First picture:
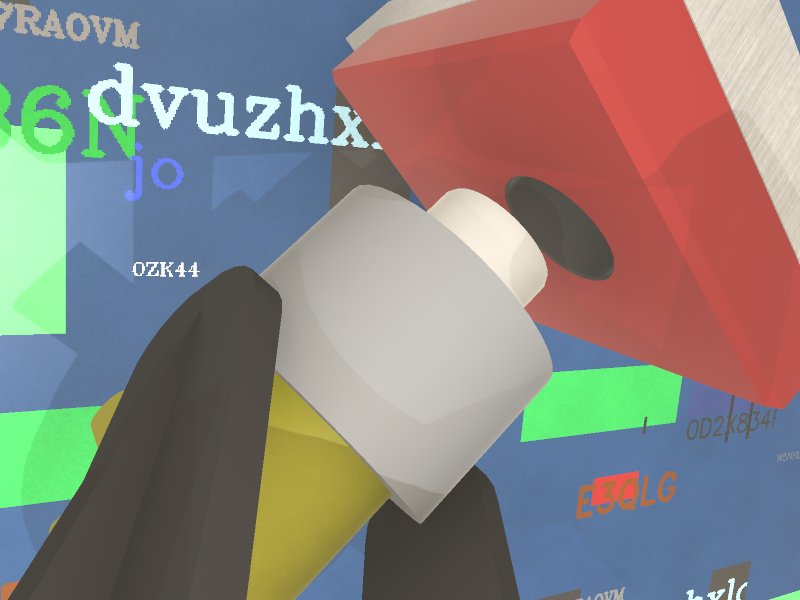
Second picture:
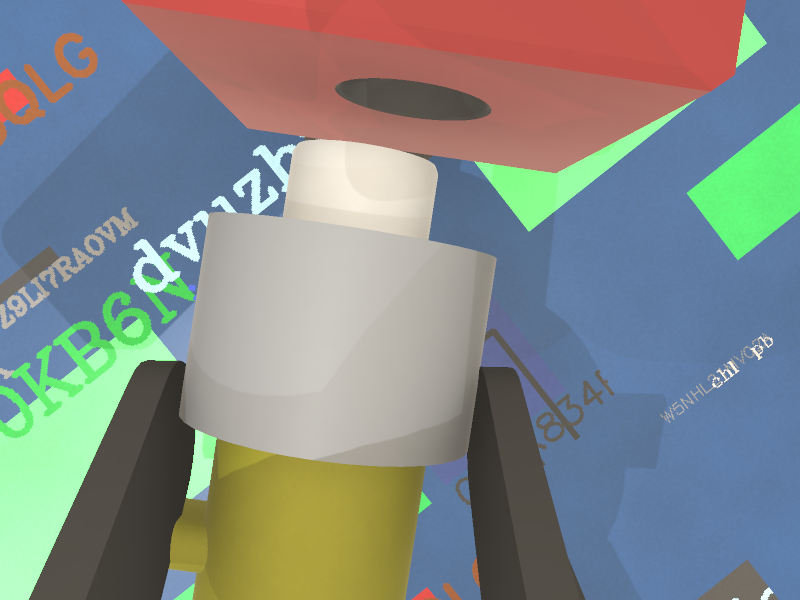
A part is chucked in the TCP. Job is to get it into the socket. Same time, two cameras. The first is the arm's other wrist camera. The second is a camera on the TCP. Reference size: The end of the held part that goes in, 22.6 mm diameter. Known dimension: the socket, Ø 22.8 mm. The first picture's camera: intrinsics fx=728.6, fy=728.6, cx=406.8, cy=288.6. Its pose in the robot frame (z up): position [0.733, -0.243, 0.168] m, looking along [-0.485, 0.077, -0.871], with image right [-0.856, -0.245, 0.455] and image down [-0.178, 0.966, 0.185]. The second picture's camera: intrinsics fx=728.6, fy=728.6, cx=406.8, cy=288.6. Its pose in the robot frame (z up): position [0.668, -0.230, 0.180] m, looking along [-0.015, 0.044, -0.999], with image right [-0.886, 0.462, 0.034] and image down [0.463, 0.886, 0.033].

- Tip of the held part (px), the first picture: (496, 237)
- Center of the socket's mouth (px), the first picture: (557, 229)
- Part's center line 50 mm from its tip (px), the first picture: (277, 458)
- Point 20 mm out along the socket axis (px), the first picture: (478, 310)
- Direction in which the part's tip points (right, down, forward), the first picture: [0.69, -0.68, 0.25]
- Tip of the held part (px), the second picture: (366, 157)
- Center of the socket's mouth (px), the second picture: (413, 101)
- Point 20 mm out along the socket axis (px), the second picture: (394, 232)
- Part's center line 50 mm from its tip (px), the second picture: (318, 477)
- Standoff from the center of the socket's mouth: 9 mm
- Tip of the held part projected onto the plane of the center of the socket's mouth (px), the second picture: (374, 99)
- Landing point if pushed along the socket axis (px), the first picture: (532, 202)
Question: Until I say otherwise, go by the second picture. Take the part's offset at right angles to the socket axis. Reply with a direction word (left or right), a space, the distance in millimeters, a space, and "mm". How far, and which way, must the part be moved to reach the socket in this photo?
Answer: right 6 mm
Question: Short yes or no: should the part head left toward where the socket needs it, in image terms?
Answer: No
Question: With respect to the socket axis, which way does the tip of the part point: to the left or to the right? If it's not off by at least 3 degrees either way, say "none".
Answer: none
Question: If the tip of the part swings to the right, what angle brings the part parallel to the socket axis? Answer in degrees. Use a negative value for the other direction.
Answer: -0.7
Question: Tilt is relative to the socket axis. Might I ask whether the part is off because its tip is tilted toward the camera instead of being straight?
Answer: No
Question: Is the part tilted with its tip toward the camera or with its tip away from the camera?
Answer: It's tilted 1.7° with its tip away from the camera.
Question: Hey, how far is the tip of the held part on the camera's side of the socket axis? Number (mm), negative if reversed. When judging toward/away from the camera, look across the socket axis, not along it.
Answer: -3
